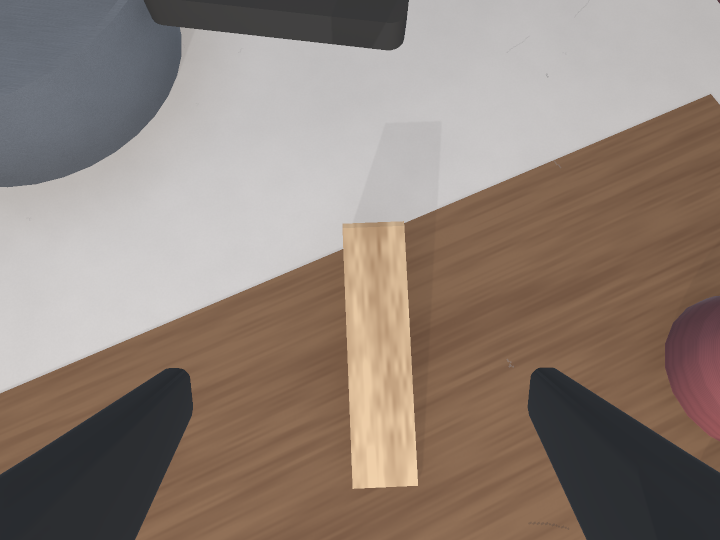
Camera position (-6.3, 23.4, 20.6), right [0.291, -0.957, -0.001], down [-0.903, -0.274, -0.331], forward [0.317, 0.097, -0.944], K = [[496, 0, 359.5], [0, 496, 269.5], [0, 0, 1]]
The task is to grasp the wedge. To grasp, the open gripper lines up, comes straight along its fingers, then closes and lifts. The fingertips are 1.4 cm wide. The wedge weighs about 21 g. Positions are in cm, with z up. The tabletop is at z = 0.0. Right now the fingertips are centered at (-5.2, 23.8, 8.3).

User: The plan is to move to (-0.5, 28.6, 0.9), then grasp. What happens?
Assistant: A finger hits the wedge on the way in.

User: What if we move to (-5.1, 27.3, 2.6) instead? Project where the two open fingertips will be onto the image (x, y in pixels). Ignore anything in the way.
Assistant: (150, 376) and (379, 375)

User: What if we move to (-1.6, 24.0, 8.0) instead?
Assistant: (240, 262) and (543, 261)
